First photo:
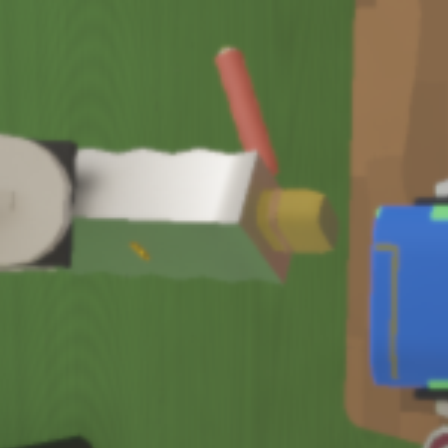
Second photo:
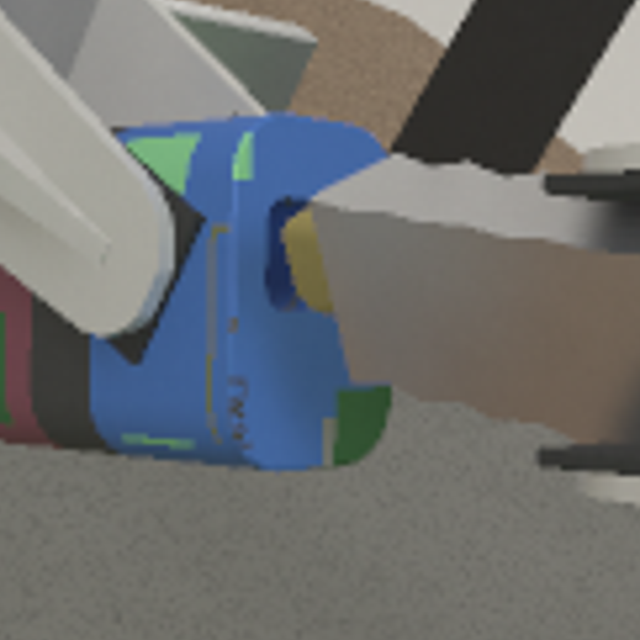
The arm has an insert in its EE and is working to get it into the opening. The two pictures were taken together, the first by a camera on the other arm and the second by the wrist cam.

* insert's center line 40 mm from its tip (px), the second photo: (613, 315)

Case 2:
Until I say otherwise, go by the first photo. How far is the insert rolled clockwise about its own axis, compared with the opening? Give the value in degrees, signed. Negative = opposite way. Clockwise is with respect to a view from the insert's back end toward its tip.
-26

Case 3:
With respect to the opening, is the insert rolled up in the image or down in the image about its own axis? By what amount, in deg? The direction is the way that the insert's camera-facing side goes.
up, 26°
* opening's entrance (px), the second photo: (293, 255)
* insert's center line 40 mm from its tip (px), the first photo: (103, 215)
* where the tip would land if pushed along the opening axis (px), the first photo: (388, 223)
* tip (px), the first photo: (329, 222)

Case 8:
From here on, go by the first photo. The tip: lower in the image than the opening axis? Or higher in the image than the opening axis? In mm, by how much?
higher, 6.8 mm

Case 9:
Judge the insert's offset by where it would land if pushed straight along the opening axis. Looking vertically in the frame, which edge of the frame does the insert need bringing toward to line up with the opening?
The bottom edge
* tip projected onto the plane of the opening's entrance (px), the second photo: (247, 255)
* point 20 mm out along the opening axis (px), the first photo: (260, 265)

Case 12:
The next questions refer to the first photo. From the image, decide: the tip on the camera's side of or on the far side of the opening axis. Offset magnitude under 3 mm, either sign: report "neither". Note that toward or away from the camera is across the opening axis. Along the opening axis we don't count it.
neither
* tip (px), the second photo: (308, 254)

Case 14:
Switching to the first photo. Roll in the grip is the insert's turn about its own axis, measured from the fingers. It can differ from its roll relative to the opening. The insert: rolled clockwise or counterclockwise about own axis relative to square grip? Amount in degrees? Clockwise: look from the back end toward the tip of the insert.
counterclockwise, 26°
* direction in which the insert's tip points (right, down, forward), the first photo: [0.97, 0.05, -0.24]
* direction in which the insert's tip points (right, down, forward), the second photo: [-0.79, -0.16, 0.59]

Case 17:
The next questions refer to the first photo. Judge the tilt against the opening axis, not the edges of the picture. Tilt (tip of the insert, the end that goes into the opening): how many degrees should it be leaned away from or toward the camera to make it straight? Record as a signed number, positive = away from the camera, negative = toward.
8°
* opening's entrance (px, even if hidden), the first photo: (386, 267)
